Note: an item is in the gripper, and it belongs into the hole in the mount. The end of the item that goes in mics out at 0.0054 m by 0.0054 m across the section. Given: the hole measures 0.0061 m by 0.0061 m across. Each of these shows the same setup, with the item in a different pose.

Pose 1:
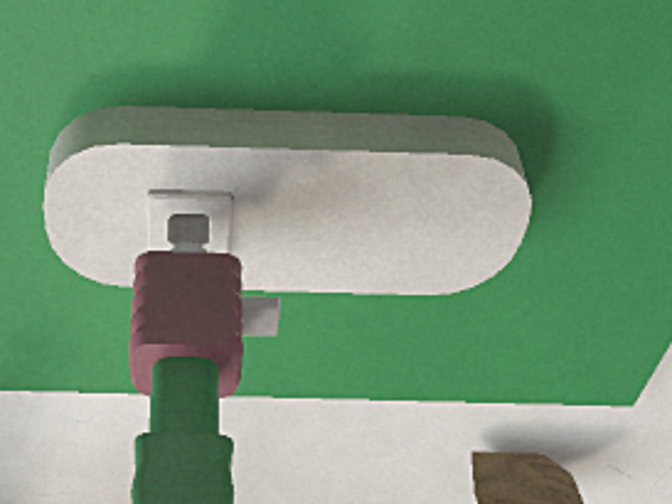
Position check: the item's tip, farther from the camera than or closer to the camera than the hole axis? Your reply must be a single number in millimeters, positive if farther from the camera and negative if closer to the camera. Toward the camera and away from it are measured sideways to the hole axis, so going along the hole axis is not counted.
0.0
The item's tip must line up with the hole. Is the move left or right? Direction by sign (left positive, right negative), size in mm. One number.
0.0
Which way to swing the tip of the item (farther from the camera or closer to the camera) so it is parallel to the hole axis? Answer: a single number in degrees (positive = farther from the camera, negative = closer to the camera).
0
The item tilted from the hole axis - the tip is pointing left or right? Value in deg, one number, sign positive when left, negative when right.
0

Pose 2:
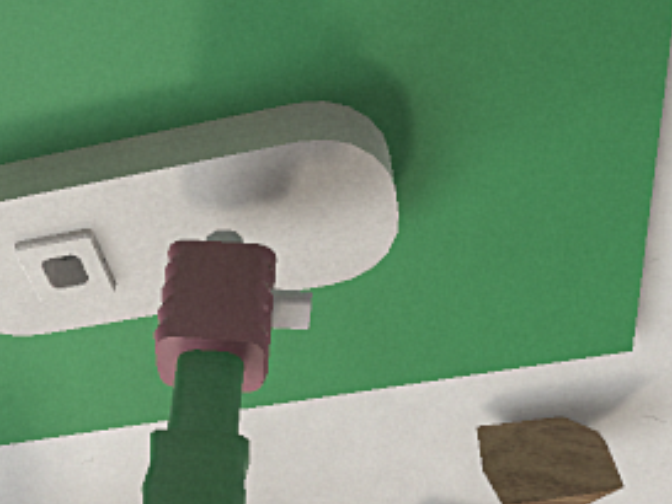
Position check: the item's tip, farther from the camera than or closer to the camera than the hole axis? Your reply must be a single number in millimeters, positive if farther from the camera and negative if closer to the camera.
-11.6
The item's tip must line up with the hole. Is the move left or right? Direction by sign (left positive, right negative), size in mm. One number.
+23.1
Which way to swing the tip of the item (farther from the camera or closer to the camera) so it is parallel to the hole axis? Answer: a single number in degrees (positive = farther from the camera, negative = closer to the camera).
+4
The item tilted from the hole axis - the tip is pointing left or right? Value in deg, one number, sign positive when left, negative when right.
-5

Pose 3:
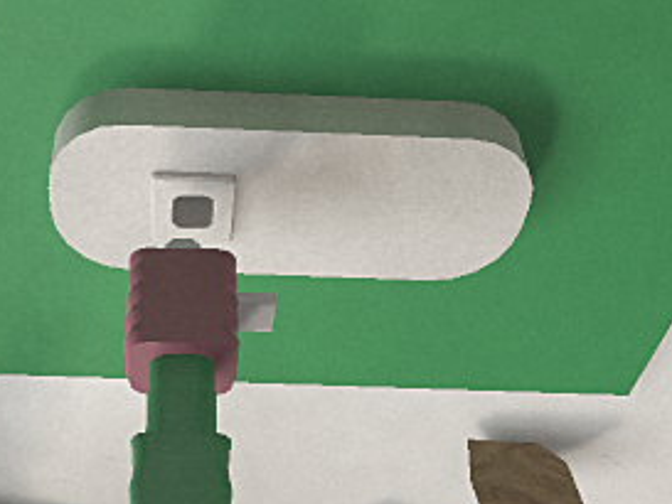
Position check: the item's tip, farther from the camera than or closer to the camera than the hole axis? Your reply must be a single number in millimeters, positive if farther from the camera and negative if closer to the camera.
+0.1
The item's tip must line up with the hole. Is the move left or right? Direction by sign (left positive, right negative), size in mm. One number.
-1.4
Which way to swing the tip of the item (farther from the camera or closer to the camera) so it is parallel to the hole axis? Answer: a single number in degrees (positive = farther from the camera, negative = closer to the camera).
+1
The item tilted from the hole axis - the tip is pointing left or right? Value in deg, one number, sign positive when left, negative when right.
+1

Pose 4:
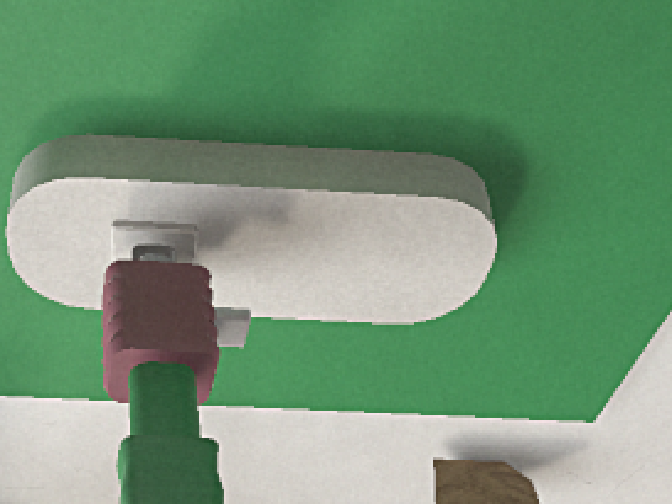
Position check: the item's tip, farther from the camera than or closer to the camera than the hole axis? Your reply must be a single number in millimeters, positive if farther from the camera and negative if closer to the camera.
+0.1
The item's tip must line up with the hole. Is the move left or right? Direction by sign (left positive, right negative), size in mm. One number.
0.0
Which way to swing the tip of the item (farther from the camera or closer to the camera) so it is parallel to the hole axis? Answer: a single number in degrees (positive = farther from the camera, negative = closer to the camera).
-6
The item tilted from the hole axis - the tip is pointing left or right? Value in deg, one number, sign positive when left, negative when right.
+5

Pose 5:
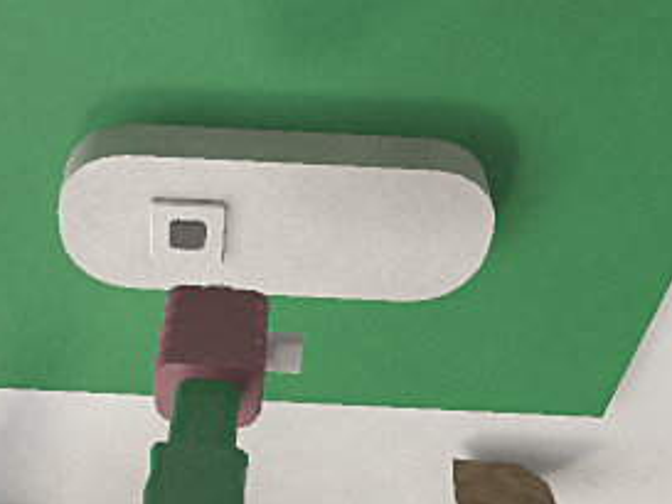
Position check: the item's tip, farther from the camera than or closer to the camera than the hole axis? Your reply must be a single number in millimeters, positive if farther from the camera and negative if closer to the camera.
-4.0
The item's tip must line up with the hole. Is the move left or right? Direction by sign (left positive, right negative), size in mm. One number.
+5.6
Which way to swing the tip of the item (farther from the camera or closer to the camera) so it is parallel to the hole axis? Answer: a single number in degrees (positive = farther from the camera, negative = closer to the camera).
-5
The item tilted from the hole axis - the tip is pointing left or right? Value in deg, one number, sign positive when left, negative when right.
-3

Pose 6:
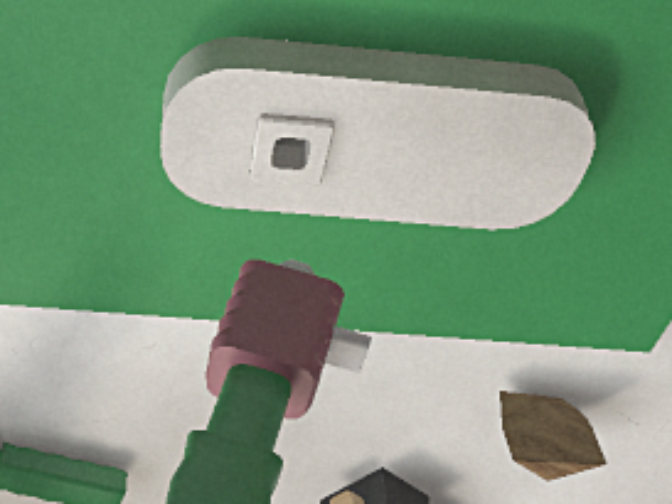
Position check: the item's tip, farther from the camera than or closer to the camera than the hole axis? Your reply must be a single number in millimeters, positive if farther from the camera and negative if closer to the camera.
-2.0
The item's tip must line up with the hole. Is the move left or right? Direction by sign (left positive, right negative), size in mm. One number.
-0.3
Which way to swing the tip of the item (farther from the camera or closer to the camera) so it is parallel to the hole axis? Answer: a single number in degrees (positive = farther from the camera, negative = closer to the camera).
-4
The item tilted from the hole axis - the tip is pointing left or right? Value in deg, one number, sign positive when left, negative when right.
-15

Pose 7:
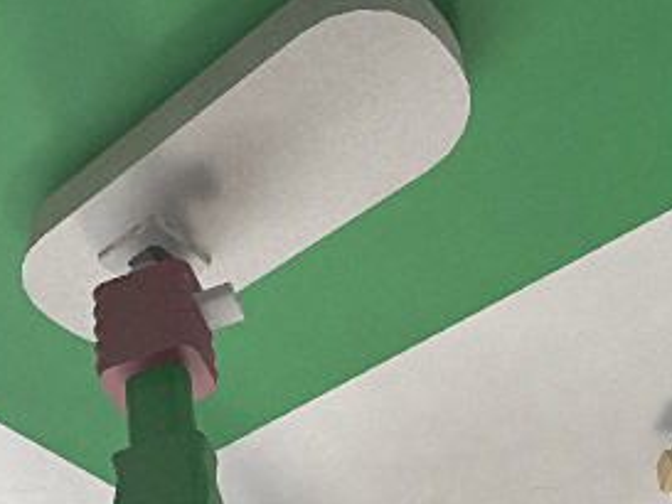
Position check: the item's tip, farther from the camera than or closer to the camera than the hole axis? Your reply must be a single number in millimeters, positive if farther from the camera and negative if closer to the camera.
+0.9
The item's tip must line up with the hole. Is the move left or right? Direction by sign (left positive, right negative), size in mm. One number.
-0.9
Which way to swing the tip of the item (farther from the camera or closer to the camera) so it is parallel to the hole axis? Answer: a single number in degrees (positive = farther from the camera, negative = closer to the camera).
-4
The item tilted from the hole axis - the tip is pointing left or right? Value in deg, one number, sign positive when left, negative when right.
+5

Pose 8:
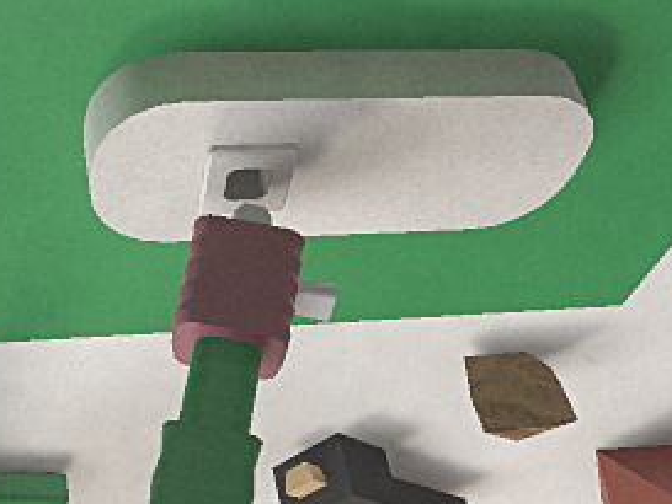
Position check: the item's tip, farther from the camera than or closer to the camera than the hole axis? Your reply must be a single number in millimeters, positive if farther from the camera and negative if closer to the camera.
+2.3
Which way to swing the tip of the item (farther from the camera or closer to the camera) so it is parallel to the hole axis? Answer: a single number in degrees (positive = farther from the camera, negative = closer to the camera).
-4
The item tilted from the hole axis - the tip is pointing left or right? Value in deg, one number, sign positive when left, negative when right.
-18
